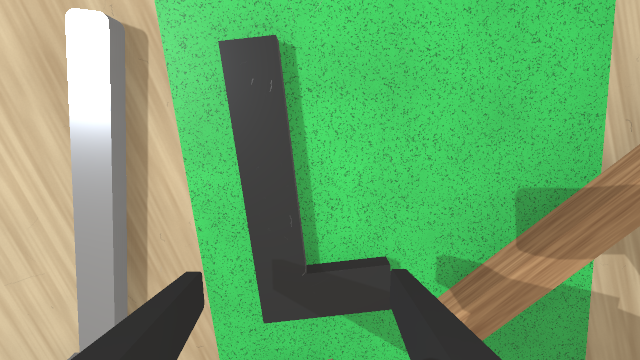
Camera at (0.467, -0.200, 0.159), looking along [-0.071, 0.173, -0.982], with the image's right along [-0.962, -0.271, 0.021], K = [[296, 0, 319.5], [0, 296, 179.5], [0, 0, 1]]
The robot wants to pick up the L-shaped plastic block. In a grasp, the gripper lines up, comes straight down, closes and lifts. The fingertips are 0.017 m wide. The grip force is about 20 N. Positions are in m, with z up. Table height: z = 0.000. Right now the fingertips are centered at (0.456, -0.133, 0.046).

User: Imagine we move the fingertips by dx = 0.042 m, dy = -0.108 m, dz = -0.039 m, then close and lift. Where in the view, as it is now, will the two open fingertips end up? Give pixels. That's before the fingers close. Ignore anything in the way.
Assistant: (192, 20) and (357, 21)

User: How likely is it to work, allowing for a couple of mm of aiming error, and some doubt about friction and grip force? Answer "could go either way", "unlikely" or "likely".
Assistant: could go either way
